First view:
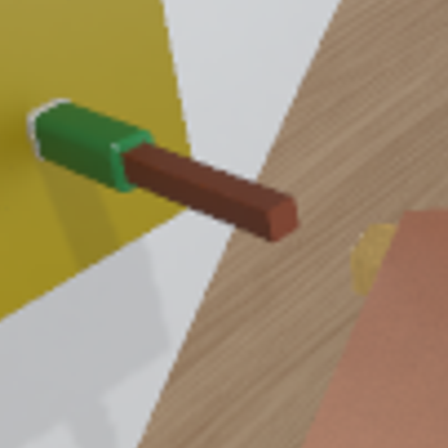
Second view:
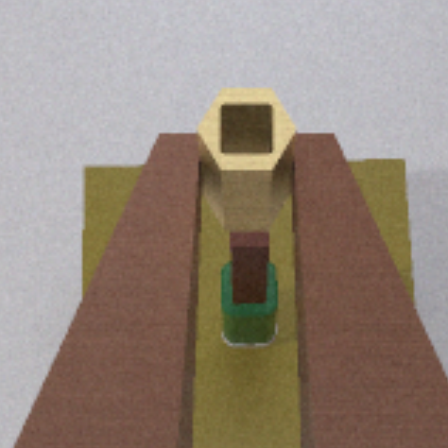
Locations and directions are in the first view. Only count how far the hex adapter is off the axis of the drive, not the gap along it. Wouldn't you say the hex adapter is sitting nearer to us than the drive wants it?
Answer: Yes
